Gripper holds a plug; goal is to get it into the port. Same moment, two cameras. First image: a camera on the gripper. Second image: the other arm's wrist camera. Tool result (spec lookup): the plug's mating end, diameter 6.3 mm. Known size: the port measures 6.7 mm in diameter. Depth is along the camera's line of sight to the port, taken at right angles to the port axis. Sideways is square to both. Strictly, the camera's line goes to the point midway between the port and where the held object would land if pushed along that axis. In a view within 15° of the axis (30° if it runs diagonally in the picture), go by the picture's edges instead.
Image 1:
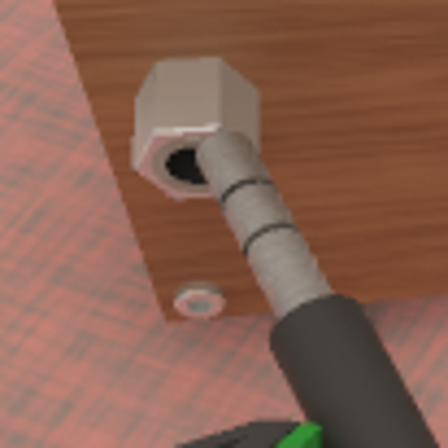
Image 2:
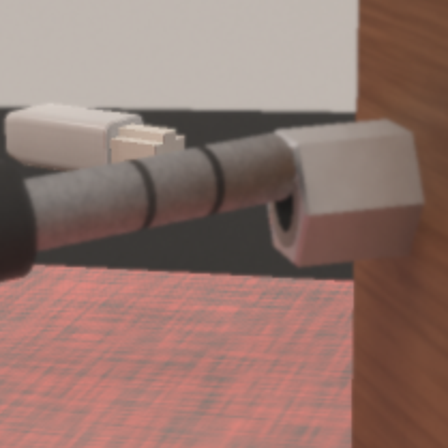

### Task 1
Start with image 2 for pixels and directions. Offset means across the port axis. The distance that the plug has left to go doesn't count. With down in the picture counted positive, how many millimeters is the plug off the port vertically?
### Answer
-3.2 mm
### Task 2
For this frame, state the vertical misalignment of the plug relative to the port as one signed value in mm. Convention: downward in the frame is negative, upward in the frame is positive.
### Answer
+3.2 mm
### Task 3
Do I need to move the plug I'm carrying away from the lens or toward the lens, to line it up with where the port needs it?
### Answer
I need to move it away from the lens.
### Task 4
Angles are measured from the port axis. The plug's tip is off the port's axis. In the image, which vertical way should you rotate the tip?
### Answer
Down
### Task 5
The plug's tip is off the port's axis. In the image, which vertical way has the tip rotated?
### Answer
Up
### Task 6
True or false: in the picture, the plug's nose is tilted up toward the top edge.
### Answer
True
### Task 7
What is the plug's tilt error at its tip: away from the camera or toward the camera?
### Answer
The tip is off by 19° away from the camera.
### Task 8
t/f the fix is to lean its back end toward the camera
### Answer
false
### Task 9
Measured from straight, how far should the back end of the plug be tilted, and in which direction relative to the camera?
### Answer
19°, away from the camera
